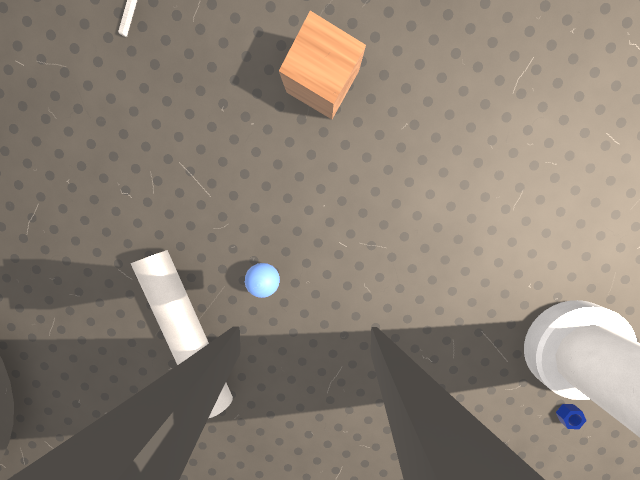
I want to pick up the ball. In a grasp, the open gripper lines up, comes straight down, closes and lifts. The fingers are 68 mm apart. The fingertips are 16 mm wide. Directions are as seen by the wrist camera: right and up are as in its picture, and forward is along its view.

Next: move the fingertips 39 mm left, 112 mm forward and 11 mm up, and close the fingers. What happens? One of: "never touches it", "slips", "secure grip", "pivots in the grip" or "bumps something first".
secure grip

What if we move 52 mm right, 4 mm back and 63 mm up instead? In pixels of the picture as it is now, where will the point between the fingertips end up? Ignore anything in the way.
(408, 217)

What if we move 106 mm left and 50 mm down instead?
(101, 436)
